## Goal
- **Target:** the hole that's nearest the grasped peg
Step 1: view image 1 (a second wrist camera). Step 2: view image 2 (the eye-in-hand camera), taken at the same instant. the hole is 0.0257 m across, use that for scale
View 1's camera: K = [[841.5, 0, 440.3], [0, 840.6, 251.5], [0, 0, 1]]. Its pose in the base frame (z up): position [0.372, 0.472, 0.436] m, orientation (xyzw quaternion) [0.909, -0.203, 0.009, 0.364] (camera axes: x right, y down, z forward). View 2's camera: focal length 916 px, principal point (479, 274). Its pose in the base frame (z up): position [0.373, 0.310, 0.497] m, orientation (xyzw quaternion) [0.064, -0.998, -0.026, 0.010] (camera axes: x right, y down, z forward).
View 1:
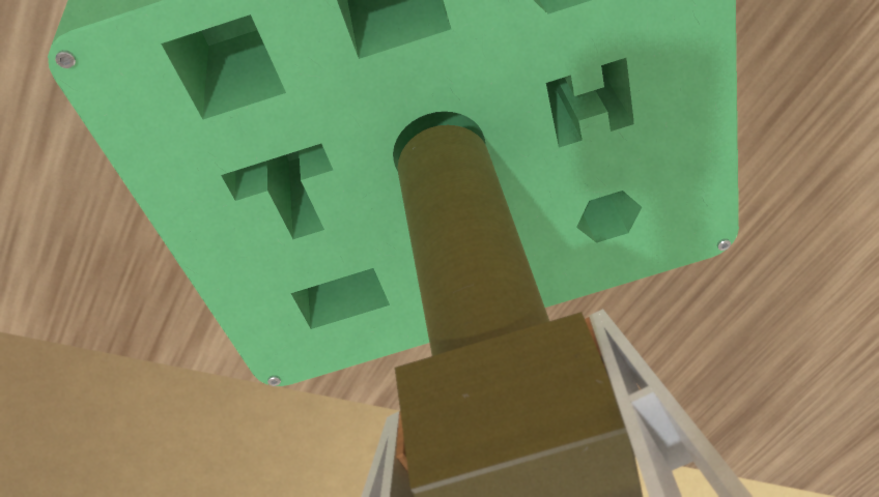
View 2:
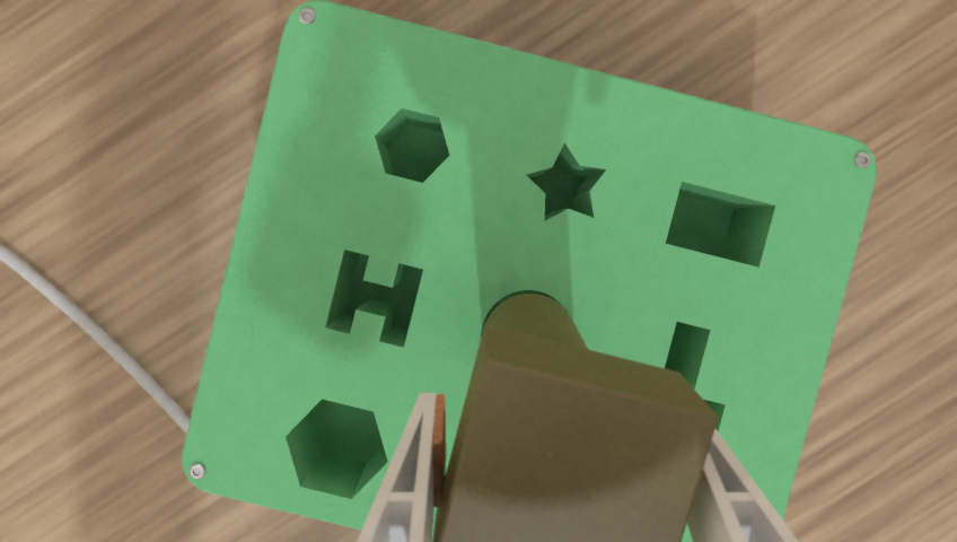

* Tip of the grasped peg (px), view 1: (444, 166)
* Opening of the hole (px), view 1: (439, 151)
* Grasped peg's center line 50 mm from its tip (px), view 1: (476, 283)
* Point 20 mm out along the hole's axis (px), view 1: (452, 196)
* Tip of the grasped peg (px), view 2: (529, 339)
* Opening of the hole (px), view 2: (528, 337)
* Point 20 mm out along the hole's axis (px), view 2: (533, 346)
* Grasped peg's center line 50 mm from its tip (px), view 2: (542, 388)
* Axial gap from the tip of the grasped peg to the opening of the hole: 7 mm
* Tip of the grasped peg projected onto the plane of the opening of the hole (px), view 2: (527, 336)
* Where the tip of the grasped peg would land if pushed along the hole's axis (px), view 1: (440, 152)
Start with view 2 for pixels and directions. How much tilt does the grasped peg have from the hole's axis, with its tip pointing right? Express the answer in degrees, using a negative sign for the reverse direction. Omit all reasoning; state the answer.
0.9
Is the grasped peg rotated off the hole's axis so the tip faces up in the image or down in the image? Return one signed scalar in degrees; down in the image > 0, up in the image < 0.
-4.8
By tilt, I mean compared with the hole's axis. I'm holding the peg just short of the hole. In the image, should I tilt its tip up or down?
Down
